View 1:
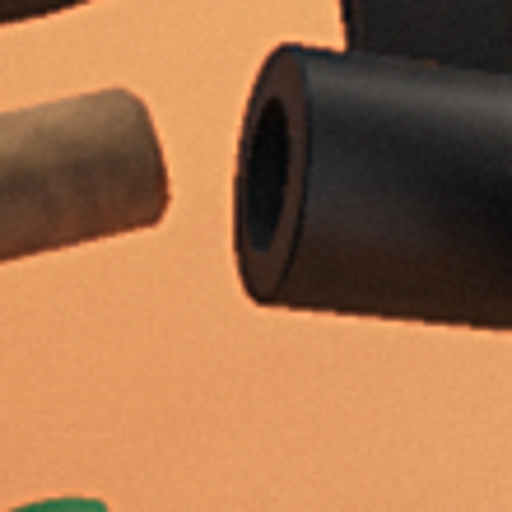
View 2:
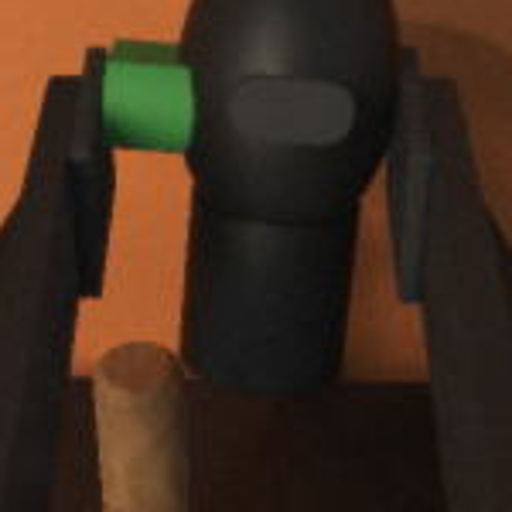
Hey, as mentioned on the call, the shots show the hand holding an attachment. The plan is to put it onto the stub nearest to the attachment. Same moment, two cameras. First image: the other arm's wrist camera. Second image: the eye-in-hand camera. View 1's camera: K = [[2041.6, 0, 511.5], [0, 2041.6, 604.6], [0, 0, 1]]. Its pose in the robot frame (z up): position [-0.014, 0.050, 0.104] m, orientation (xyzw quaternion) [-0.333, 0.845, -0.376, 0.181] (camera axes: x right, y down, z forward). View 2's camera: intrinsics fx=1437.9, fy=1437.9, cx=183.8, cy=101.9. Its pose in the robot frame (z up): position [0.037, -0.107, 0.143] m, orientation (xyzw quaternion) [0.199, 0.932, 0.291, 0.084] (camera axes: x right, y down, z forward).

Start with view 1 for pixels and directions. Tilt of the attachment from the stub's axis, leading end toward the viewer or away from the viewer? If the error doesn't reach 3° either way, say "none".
Toward

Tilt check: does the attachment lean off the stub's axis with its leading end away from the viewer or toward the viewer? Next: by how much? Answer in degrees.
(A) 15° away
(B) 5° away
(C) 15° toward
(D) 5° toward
D

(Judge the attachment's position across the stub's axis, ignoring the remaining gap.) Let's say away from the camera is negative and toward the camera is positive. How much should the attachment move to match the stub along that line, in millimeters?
-12 mm

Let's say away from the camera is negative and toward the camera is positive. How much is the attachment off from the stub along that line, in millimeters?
+12 mm
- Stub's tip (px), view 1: x=154, y=152
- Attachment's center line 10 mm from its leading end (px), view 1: x=422, y=195
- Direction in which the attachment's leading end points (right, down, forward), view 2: [-0.08, 0.96, 0.26]
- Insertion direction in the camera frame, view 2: [0.02, 0.82, 0.58]
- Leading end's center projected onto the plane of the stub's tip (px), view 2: x=259, y=391
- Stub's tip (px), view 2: x=138, y=366

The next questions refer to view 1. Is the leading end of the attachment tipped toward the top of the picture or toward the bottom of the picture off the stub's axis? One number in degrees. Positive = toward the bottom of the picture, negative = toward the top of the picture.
-20
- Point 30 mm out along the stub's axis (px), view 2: x=124, y=121
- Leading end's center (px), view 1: x=266, y=174
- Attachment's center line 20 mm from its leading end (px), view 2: x=279, y=159
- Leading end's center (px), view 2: x=260, y=359
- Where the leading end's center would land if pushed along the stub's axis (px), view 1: x=196, y=191

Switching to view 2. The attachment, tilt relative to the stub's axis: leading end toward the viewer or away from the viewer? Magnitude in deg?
Toward, 20°
